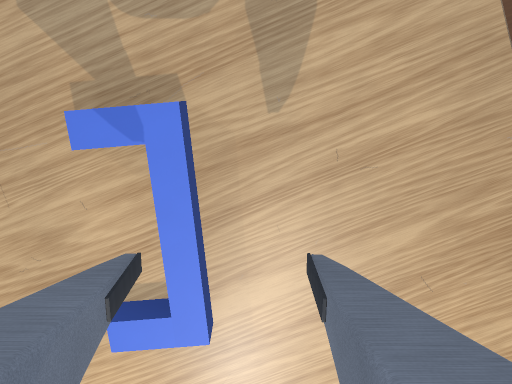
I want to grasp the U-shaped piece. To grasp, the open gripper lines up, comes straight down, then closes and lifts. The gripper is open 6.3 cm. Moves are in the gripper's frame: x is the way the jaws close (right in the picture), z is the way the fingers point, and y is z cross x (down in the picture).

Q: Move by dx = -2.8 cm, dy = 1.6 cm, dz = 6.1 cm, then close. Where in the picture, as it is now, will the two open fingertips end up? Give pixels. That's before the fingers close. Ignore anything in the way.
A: [121, 243] and [238, 243]

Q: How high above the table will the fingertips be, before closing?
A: 3.0 cm

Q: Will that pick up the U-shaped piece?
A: No.
